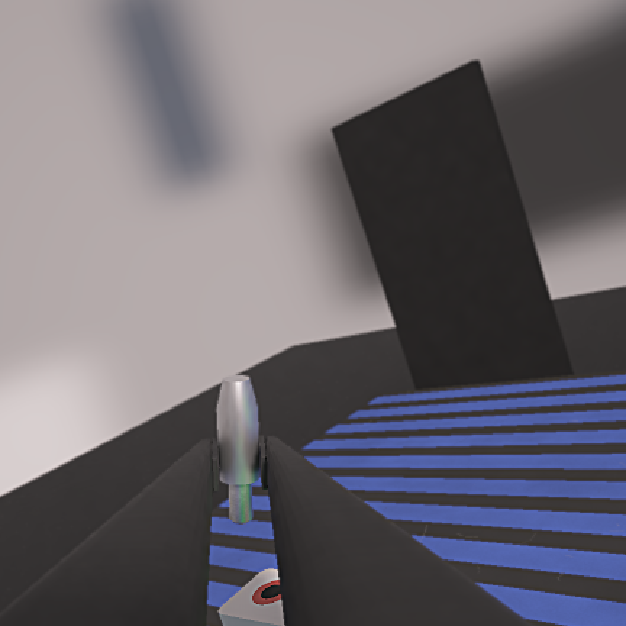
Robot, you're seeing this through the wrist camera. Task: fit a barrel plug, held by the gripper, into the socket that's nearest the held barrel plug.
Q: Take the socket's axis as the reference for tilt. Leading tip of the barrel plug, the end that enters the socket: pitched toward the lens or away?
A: Away
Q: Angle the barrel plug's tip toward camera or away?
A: toward
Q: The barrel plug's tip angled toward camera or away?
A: away
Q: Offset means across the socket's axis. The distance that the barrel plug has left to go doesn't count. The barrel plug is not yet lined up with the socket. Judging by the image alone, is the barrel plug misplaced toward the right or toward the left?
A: Toward the left
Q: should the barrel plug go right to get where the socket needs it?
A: yes
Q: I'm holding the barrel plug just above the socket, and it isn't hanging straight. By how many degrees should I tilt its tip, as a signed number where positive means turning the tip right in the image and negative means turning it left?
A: 16°
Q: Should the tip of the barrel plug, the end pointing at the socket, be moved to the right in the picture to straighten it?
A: Yes
